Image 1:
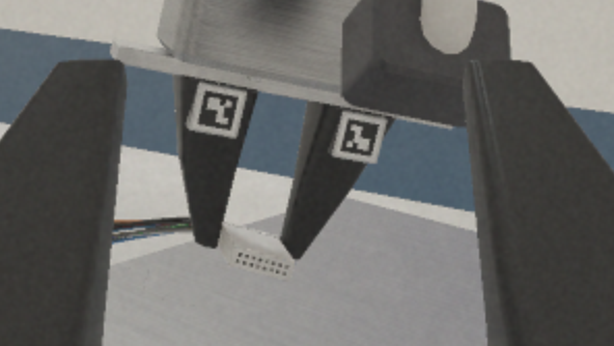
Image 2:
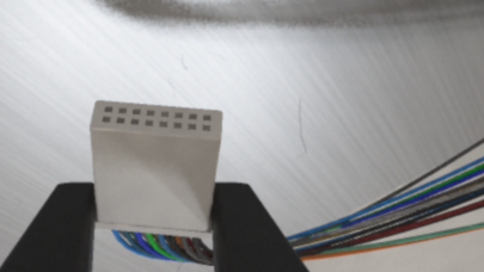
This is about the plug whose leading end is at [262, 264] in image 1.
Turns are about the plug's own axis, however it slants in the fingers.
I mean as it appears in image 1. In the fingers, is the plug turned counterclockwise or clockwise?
clockwise
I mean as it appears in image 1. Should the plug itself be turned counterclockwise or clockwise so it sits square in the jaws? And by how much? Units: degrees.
counterclockwise, 6°
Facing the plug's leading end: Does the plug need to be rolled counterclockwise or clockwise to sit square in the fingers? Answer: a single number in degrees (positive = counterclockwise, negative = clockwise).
+6
